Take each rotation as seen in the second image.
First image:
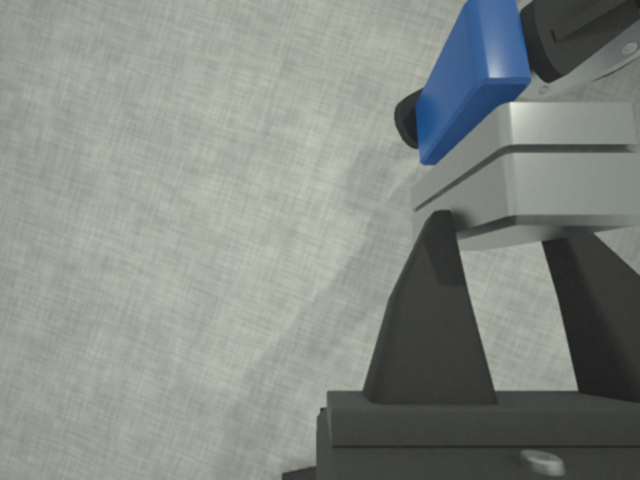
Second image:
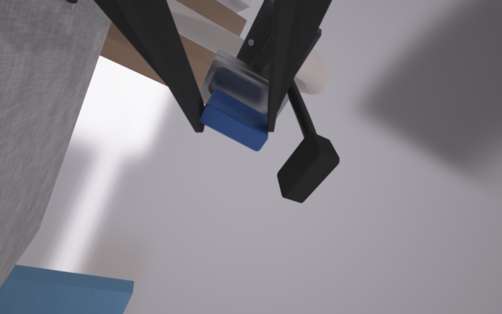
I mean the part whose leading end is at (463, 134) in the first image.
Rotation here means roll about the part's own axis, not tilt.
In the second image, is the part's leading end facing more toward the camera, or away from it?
away
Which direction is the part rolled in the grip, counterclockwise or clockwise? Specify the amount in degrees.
clockwise, 30.0 degrees
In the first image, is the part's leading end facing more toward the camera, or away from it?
toward
